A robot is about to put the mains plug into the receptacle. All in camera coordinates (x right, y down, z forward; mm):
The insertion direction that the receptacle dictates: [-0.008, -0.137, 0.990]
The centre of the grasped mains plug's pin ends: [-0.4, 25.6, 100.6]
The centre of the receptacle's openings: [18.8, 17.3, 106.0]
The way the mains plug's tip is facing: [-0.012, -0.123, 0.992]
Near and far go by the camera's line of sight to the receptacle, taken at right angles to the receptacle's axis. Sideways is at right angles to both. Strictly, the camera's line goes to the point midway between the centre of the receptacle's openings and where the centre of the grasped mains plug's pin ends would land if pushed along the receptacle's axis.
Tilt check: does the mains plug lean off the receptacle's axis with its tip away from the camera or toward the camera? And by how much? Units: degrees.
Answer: Away, 1°
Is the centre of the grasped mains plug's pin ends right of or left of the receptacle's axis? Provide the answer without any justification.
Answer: Left
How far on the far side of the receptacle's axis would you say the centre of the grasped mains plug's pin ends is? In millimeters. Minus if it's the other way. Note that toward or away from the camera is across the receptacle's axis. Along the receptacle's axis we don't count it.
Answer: 2.0
